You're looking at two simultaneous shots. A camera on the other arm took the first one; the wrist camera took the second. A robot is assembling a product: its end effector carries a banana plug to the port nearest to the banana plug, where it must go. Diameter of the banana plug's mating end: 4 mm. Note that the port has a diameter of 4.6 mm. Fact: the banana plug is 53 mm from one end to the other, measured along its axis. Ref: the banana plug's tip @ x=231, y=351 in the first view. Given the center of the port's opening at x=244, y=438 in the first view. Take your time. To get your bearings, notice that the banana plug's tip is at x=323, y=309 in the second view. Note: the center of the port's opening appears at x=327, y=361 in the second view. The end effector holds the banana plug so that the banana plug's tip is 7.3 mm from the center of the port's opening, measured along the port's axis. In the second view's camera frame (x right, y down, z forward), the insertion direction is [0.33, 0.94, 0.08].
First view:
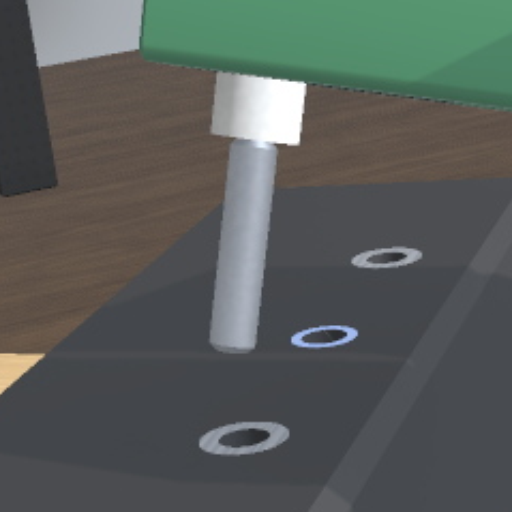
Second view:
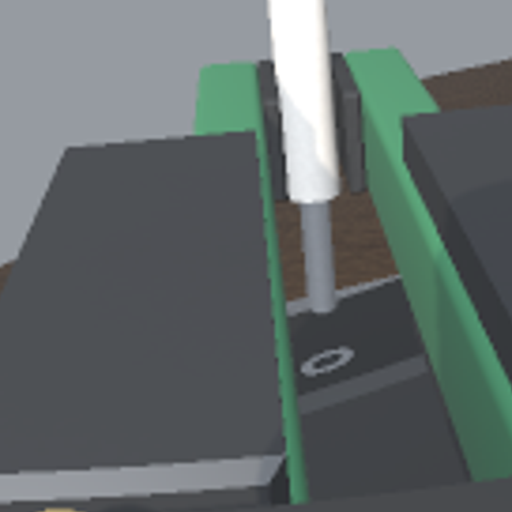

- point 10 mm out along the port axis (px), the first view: x=228, y=328
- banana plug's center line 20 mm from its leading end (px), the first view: x=257, y=114
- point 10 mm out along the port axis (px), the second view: x=304, y=298
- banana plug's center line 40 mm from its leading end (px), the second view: x=300, y=35
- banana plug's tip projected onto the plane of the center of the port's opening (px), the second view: x=339, y=355
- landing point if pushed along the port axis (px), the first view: x=242, y=430
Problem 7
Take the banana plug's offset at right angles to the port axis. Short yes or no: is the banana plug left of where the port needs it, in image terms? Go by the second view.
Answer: No
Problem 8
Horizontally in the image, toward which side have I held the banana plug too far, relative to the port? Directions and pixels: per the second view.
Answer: The right.
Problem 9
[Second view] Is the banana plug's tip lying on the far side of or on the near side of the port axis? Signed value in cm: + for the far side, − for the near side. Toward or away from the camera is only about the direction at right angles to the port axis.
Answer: 0.06
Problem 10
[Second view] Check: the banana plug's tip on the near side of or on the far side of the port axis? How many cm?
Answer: far side, 0.06 cm
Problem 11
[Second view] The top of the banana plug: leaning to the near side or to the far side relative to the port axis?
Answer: near side
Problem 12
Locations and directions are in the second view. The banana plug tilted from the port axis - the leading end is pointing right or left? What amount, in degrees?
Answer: left, 13.3 degrees
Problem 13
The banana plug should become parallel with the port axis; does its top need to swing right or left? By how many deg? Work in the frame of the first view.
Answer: left, 14.1 degrees
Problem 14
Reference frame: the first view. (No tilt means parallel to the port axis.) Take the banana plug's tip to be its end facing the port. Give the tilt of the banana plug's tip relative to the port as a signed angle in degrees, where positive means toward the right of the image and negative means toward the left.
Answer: -14.1°
